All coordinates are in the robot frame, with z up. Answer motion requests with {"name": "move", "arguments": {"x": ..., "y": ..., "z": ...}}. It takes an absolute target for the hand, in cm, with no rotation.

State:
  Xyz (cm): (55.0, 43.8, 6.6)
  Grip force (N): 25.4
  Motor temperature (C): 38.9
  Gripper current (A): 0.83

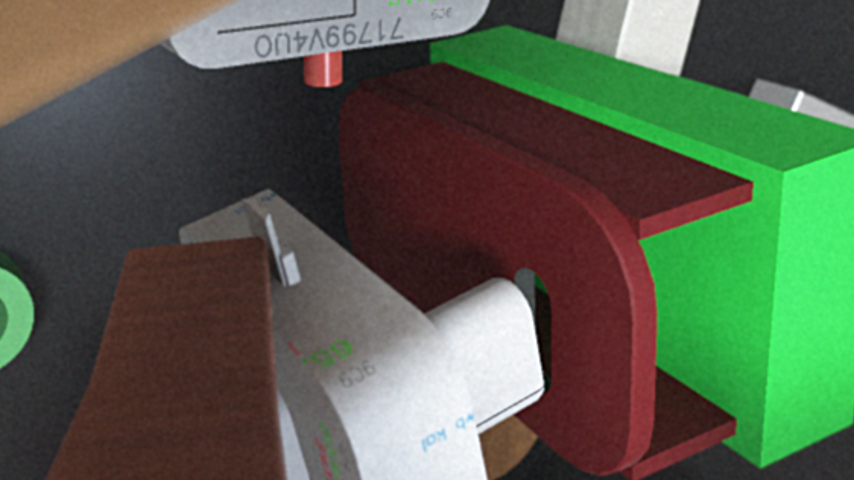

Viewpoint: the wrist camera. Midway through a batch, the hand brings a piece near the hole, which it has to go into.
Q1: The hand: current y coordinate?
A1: 43.8 cm
